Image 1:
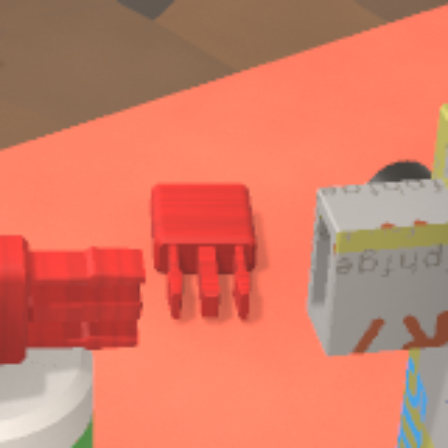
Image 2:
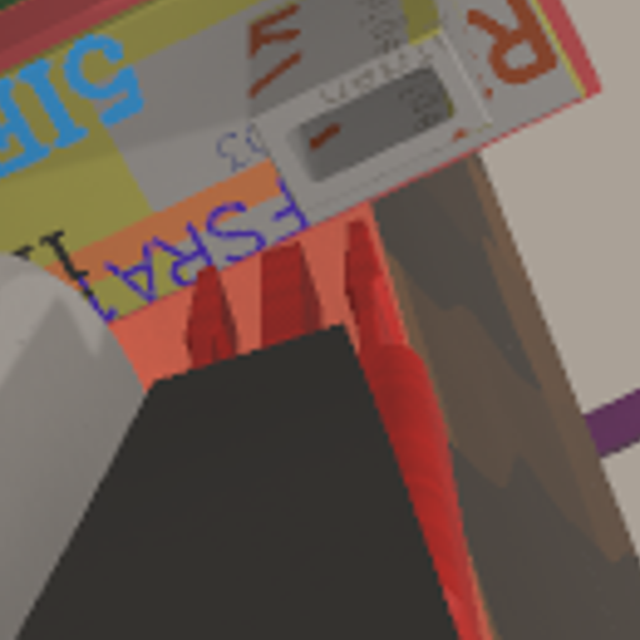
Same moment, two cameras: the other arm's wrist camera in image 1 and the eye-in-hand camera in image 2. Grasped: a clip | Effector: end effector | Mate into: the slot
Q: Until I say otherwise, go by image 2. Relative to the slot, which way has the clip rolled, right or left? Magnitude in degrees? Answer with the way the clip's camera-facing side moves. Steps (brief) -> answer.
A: Across its tip, its midline runs from (208, 302) to (375, 250)
Matched to the slot, that would run from (213, 315) to (370, 237)
So it's rolled about 9° right
Answer: 9° right

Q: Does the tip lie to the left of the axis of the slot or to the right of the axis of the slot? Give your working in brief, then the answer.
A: Tip at (291, 276), slot at (371, 124)
Gap along the axis ≈ 25.1 mm
Pushed straight in, it lands at (285, 98)
Its miss has a component of 82.8 px left
Scale that way ≈ 10.0 px/mm
Offset = 82.8 / 10.0 = 8.3 mm
Answer: Left

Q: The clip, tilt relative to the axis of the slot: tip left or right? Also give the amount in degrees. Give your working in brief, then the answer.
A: Tip at (291, 276)
10 mm back along its center line: (294, 361)
If it were straight, that would be at (295, 371)
The difference has a component of 0.1 px right
At about 13.37 px/mm, that's 0.1 / 13.37 = 0.0 mm
Its back end leans asin(0.0 / 10) = 0° that way
Answer: 0°

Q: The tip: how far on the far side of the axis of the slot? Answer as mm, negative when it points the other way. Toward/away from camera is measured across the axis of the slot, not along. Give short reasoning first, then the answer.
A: Image 2: tip at (291, 276), slot at (371, 124)
Image 1: tip at (140, 298), slot at (320, 272)
Let g be the gap along the axis, d the offset away from image 2's camera, and s the offset to the right in image 2
s ≈ -8.3 mm
In image 2 it looks 10.4 mm out along the axis: 0.54 g + 0.84 d + 0.04 s = 10.4
In image 1 it looks 26.5 mm out along the axis: 0.97 g - 0.13 d - 0.22 s = 26.5
Solving: g = 25.0 mm, d = -3.3 mm
Answer: -3.3

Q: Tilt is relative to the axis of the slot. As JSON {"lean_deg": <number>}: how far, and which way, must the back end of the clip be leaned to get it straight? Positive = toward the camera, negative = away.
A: {"lean_deg": -4}

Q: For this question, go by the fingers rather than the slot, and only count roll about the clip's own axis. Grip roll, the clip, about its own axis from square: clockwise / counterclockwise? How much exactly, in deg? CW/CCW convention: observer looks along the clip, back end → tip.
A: 0°
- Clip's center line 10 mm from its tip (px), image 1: (71, 299)
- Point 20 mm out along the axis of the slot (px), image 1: (185, 284)
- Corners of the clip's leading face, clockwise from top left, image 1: (141, 248), (146, 276), (138, 347), (134, 318)
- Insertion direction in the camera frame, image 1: [0.98, -0.08, 0.18]
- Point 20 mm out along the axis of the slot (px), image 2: (389, 263)
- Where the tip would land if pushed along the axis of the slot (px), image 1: (306, 284)
